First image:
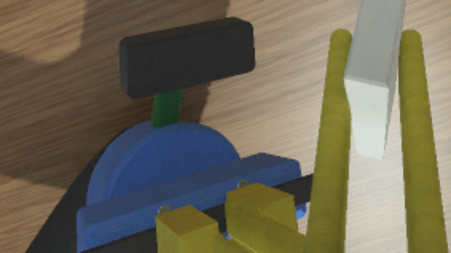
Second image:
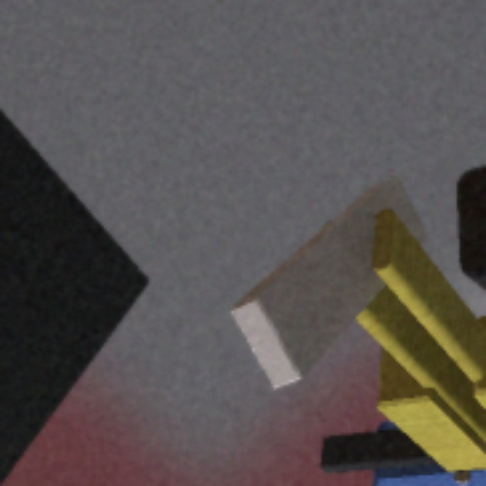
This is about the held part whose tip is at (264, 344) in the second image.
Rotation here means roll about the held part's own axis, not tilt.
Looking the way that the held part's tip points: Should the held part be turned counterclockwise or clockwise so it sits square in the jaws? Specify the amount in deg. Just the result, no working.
counterclockwise, 12°
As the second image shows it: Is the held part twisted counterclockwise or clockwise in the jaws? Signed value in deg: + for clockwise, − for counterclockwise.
-12
